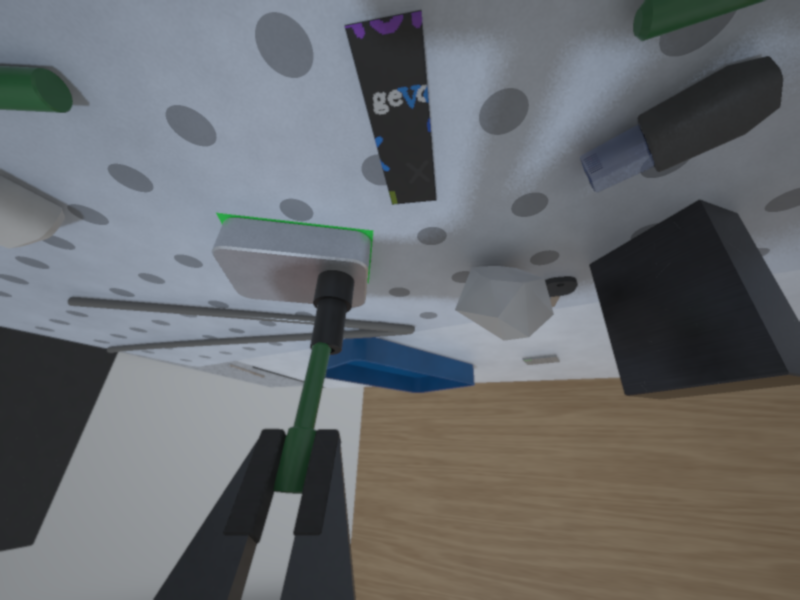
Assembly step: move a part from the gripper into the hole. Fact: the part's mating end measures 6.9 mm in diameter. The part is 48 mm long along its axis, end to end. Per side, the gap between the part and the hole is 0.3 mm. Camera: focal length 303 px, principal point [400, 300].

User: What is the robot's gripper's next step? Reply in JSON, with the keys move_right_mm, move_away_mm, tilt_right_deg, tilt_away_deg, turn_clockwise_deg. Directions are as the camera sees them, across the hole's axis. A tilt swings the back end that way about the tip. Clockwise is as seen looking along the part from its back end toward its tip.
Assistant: {"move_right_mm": 1.6, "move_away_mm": 6.0, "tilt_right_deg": 3, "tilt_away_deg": 1, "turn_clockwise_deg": 0}
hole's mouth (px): [325, 349]
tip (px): [322, 344]
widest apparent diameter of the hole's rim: 19 px
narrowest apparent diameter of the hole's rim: 6 px
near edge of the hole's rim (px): [326, 346]
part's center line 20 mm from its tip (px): [310, 398]
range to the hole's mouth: 12.6 cm
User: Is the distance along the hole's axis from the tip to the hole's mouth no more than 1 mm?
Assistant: yes
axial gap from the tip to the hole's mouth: 0 mm
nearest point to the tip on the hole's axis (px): [325, 350]
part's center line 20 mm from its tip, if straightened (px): [313, 399]
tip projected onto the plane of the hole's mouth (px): [322, 344]
